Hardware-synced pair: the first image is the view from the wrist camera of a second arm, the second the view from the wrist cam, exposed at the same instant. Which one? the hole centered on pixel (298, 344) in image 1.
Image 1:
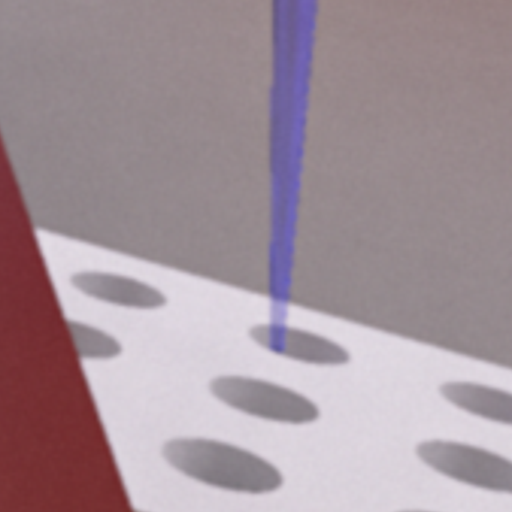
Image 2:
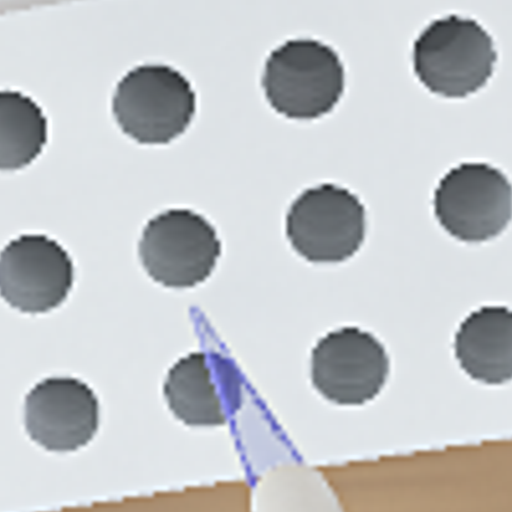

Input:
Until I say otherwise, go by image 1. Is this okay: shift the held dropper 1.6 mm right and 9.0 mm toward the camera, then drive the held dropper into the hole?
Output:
Not yet. That move goes the wrong way. Tilt the held dropper's rear end 9 degrees right and 8 degrees toward the camera, pivoting on its tip. Shift the held dropper 1.6 mm right and 9.0 mm away from the camera. Then push it straight in.
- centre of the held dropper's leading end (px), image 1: (276, 351)
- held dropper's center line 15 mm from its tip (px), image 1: (286, 160)
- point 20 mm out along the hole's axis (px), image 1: (351, 113)
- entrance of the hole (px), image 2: (204, 390)
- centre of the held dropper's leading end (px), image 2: (194, 310)
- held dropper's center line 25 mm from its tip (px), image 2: (233, 386)
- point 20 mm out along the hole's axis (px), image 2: (194, 440)
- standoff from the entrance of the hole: 1.8 mm
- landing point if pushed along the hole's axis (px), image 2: (194, 306)
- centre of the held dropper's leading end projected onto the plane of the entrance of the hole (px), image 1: (271, 373)
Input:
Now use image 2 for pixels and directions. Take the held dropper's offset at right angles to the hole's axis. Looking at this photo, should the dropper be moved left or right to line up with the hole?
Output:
It should be moved right.
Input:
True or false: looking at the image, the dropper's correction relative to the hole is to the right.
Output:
True
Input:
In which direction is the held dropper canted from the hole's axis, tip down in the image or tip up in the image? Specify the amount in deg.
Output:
up, 5 degrees
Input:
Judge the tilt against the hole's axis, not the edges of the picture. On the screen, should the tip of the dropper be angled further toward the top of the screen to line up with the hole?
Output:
No
